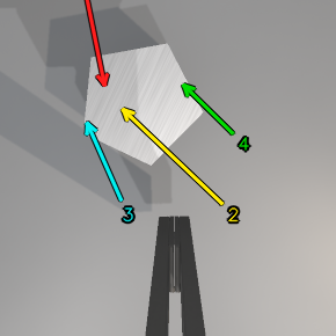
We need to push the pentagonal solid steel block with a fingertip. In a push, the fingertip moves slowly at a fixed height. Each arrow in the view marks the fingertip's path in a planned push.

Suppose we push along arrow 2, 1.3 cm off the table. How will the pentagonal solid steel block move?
It slides, and turns clockwise by about 35° (seen from above).
